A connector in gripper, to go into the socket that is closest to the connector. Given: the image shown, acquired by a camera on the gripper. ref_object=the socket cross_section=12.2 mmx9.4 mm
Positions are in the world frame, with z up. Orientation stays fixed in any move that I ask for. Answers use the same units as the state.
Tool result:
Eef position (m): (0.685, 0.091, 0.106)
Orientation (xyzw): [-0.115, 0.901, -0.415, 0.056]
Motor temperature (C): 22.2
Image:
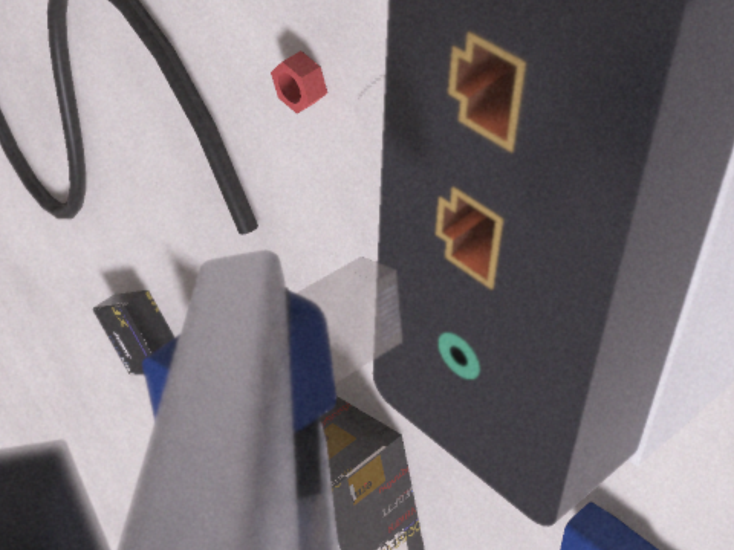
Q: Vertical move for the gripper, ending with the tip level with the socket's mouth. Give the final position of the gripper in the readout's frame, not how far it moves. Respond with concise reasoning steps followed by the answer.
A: Now at (0.685, 0.091, 0.106)
Move by (0.000, 0.000, -0.017)
x: 0.685 + 0.000 = 0.685
y: 0.091 + 0.000 = 0.091
z: 0.106 - 0.017 = 0.089
Answer: (0.685, 0.091, 0.089)
